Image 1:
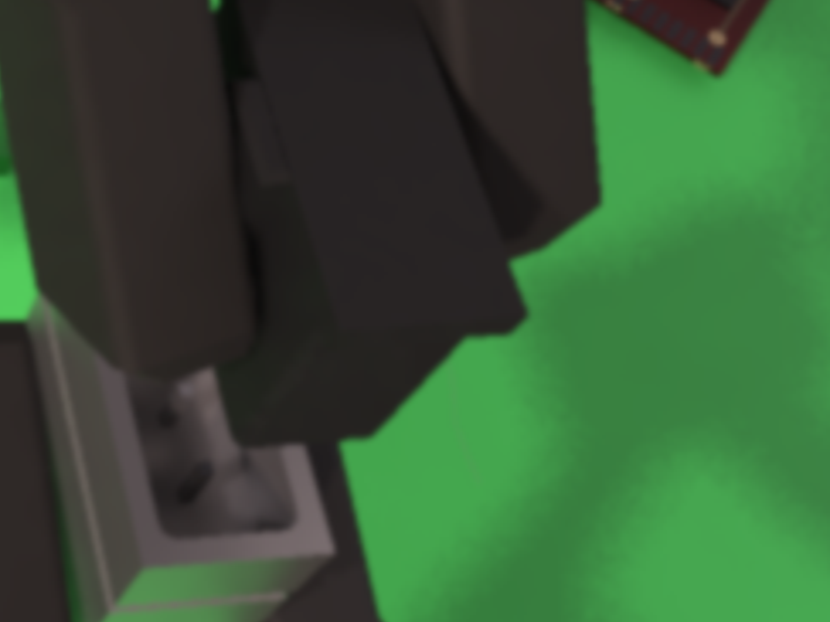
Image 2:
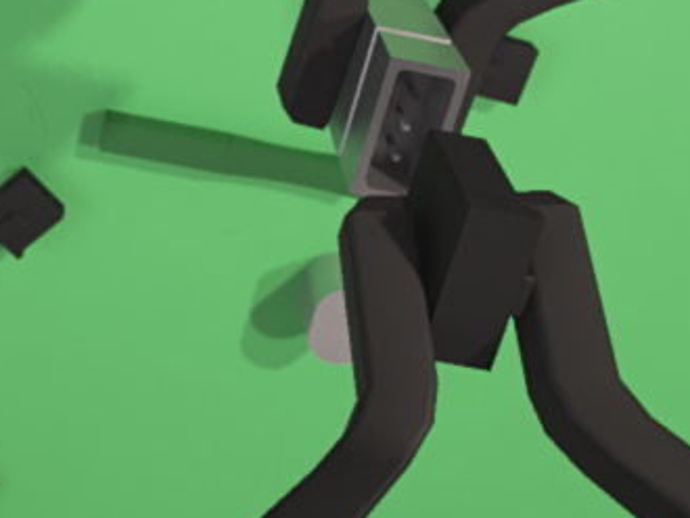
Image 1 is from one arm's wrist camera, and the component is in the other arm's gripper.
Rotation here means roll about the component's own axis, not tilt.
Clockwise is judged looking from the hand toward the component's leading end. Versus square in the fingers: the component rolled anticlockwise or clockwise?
clockwise
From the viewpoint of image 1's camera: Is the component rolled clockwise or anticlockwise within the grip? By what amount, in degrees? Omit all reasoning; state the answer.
14.3° clockwise
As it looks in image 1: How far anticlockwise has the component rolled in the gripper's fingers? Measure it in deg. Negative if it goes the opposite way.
-14.3
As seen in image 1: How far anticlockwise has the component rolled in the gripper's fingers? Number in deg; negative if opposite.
-14.3
